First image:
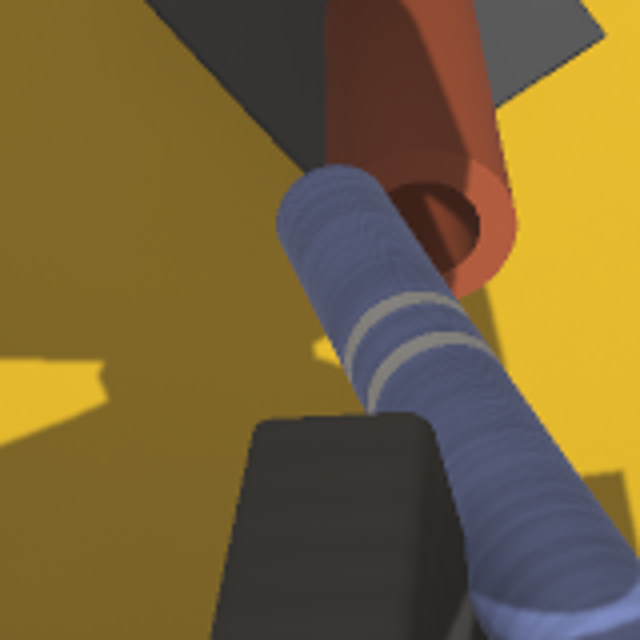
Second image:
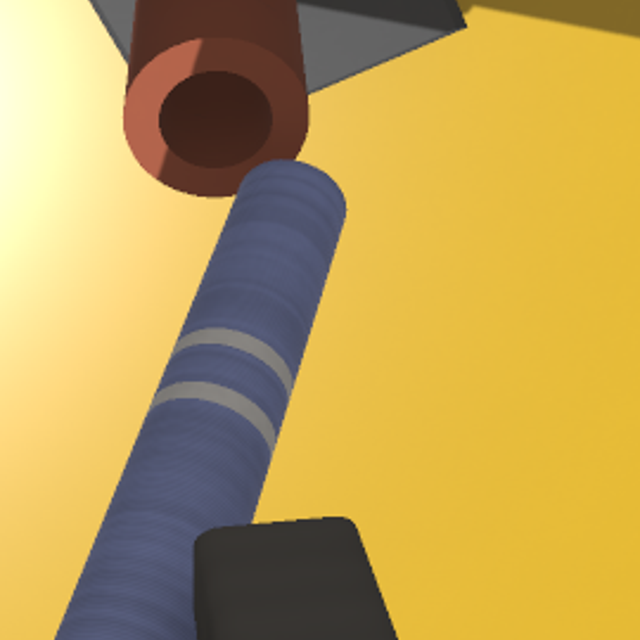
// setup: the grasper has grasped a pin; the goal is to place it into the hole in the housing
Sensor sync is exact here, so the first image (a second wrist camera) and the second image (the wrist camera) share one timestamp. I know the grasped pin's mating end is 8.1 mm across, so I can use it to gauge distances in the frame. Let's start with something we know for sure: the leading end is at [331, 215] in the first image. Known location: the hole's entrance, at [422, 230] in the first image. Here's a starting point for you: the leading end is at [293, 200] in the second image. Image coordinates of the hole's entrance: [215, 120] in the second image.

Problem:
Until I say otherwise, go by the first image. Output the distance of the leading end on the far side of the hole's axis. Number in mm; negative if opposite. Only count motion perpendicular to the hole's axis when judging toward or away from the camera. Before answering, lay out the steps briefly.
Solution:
The first image: leading end at [331, 215], hole at [422, 230]
The second image: leading end at [293, 200], hole at [215, 120]
Let g be the gap along the axis, d the offset away from the first image's camera, and s the offset to the right in the first image
s ≈ -6.4 mm
In the first image it looks -1.7 mm out along the axis: 0.58 g + 0.82 d + 0.04 s = -1.7
In the second image it looks 6.0 mm out along the axis: 0.51 g - 0.85 d - 0.13 s = 6.0
Solving: g = 3.3 mm, d = -4.1 mm
Final answer: -4.1
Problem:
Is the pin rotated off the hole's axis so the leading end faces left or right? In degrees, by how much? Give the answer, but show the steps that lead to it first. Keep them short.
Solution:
Leading end at [331, 215]
30 mm back along its center line: [475, 458]
If it were straight, that would be at [345, 529]
The difference has a component of 136.1 px right
At about 18.66 px/mm, that's 136.1 / 18.66 = 7.3 mm
Its rear end leans asin(7.3 / 30) = 14° that way, so its leading end points left
Final answer: left, 14°
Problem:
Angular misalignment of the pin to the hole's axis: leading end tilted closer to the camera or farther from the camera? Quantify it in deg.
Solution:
farther, 7°
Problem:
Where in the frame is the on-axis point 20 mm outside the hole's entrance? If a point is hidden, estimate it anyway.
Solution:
[445, 413]
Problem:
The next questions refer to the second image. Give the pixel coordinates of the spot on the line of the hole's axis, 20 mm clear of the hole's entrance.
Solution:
[215, 284]
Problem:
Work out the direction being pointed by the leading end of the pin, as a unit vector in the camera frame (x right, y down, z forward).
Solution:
[0.35, -0.63, 0.69]
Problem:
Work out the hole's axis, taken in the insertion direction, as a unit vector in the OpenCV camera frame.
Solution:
[0.10, -0.59, 0.80]
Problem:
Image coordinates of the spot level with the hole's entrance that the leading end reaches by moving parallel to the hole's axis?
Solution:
[291, 175]
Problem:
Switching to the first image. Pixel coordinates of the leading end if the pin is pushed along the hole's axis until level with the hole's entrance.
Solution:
[330, 189]
